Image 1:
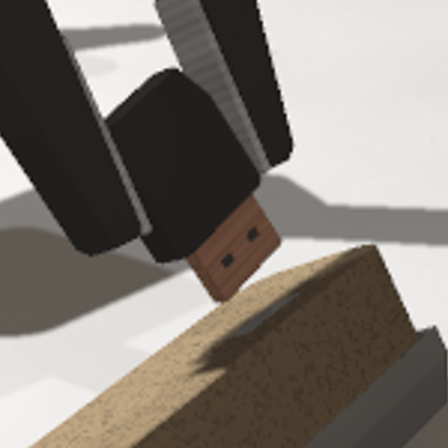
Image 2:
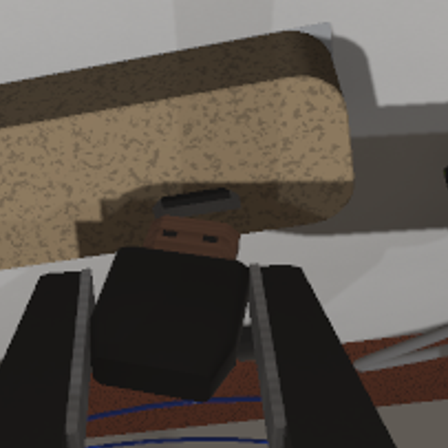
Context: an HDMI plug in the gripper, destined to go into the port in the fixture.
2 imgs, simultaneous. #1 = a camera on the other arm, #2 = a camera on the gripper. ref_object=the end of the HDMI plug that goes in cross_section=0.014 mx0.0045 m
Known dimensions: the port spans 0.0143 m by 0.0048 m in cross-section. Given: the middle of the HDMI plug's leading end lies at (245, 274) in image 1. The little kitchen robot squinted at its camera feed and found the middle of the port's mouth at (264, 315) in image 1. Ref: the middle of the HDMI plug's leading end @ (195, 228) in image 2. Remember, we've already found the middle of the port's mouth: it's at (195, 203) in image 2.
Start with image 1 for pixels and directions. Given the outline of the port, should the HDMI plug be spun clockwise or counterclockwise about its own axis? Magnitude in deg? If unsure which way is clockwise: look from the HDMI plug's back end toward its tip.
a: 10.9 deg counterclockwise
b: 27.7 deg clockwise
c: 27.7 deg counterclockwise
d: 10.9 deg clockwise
a
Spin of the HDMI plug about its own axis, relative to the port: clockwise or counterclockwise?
clockwise
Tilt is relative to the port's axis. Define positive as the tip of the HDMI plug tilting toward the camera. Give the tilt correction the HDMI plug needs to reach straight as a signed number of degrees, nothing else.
9.4
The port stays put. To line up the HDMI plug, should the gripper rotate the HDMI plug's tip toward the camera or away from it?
Rotate the tip 9.4° toward the camera.
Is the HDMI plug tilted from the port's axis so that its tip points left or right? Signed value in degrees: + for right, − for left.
7.2
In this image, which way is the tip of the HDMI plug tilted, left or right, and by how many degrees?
Right, 7.2 degrees
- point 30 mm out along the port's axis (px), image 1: (172, 120)
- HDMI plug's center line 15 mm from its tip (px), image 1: (188, 186)
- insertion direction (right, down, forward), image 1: [0.42, 0.89, 0.19]
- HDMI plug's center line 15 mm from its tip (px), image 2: (174, 298)
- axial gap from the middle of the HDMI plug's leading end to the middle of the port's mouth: 6 mm
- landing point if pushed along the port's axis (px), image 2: (195, 203)
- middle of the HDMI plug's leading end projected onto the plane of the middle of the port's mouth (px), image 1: (265, 315)
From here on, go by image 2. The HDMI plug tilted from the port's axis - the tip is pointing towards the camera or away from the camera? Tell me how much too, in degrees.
2.6 deg towards
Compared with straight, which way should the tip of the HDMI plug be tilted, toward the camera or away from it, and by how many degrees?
Away from the camera, 2.6°
